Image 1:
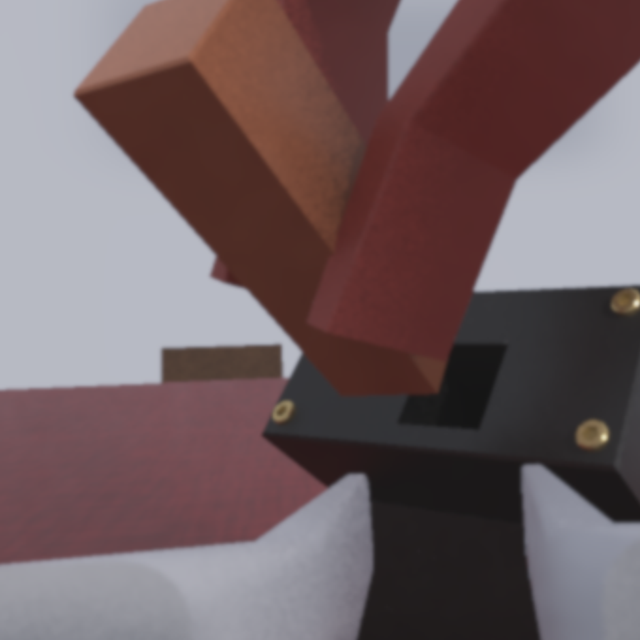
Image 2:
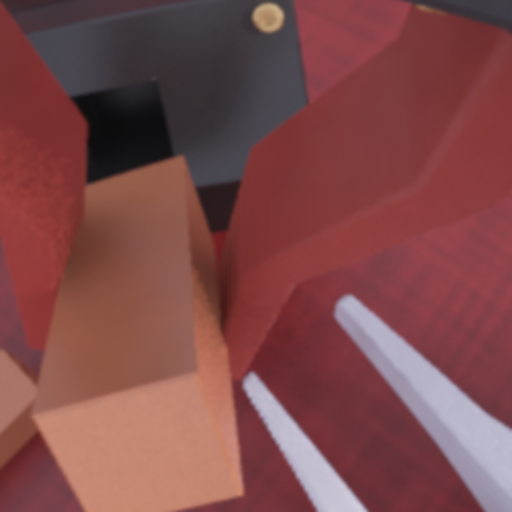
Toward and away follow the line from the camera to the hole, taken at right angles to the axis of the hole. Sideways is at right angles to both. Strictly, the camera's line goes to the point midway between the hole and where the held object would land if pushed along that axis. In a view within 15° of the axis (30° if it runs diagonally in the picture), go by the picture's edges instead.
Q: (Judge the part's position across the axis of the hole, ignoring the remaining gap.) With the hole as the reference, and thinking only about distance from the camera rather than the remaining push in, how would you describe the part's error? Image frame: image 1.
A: Closer to the camera than the target
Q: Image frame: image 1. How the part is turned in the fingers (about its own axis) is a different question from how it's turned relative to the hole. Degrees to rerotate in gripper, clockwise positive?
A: +27°
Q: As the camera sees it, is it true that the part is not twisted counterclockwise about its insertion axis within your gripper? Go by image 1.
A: No
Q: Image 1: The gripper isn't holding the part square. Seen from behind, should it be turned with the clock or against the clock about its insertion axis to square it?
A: It should be turned with the clock.
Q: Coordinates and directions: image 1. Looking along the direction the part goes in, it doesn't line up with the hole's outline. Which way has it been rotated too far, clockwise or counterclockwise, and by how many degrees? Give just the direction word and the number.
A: counterclockwise 7
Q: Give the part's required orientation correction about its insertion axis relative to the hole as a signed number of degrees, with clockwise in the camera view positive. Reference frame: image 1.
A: 7°
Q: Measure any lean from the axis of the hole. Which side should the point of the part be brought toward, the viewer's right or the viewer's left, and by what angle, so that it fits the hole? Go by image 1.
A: The viewer's right, 4°
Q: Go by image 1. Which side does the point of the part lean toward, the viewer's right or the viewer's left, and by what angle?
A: The viewer's left, 4°
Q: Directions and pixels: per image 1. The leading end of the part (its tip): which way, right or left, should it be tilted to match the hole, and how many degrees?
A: Right, 4°
